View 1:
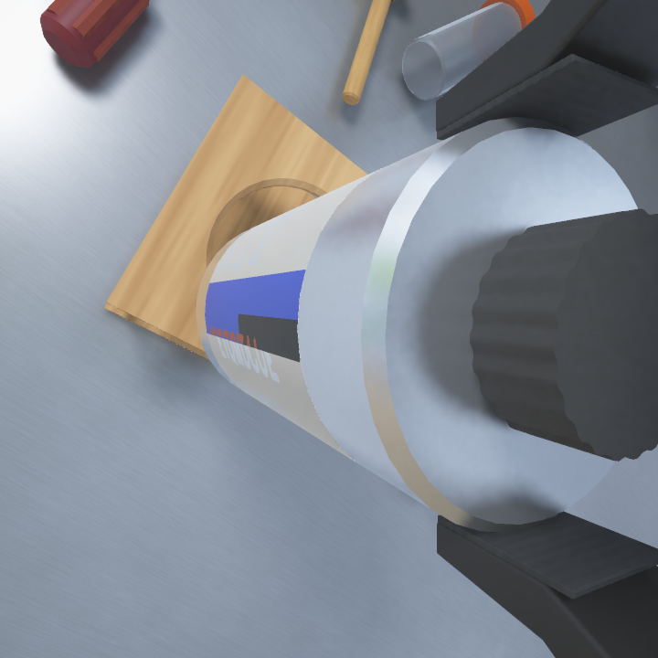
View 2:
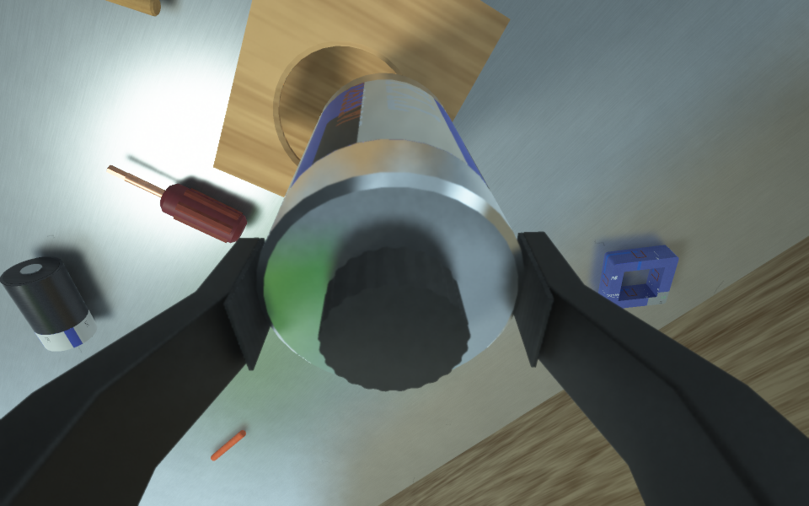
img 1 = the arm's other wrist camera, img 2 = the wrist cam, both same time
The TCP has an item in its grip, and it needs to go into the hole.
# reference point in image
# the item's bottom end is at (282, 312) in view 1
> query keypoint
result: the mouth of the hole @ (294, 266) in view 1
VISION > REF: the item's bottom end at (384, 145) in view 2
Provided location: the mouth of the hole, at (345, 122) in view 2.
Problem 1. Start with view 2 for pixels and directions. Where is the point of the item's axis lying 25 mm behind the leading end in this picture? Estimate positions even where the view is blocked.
(385, 167)
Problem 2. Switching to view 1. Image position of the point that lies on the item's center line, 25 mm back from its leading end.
(313, 314)
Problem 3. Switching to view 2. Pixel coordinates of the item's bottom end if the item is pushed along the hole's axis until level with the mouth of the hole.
(385, 139)
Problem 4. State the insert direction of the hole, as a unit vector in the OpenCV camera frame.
[0.01, -0.57, 0.82]
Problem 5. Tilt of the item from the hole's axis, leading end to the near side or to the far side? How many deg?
1° to the far side
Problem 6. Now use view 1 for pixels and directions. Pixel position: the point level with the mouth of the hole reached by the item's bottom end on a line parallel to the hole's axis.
(274, 312)
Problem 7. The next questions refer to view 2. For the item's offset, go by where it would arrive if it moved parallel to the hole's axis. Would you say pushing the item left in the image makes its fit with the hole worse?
No
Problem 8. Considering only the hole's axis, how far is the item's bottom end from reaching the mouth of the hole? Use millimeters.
9 mm
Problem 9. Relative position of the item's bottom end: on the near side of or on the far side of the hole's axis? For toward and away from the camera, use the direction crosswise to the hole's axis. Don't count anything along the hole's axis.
Far side
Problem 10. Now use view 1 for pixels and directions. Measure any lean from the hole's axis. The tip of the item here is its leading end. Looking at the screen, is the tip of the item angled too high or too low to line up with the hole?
Too high
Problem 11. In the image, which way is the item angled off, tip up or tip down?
Tip up
